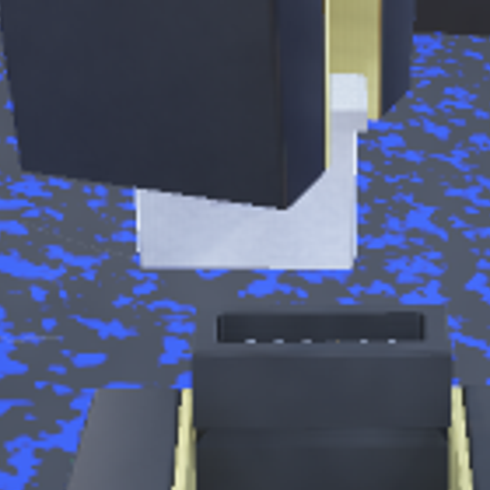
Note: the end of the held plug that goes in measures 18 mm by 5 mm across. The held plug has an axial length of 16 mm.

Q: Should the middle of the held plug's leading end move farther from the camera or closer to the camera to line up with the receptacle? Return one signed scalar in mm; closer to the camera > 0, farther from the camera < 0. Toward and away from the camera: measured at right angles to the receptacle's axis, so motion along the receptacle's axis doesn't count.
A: -2.1
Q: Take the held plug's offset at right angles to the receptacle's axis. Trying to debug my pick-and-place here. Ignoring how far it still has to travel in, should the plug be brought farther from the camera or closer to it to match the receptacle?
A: Farther
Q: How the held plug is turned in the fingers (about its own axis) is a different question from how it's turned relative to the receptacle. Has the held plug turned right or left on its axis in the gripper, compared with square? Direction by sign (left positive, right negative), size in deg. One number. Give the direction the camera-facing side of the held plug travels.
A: -22
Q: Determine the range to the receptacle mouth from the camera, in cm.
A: 15.6 cm
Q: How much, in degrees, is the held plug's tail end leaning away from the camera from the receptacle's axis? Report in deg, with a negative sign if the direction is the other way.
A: -13
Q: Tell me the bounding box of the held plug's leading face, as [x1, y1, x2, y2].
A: [139, 235, 354, 271]
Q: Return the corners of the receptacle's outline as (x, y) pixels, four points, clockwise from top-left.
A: (217, 313), (425, 312), (428, 341), (214, 342)
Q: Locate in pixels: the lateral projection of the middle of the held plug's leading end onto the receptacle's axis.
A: (320, 241)
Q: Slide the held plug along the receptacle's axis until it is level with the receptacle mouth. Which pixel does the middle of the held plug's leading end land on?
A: (250, 339)
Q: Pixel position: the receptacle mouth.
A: (321, 327)
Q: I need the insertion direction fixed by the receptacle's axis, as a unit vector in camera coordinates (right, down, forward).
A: [0.00, 0.88, 0.47]
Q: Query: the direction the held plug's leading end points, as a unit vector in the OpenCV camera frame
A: [-0.01, 0.75, 0.66]
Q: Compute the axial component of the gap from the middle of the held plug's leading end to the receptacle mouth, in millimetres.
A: 8.3
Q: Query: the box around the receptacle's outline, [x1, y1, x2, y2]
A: [214, 312, 428, 342]
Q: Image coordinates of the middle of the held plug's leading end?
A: (248, 253)
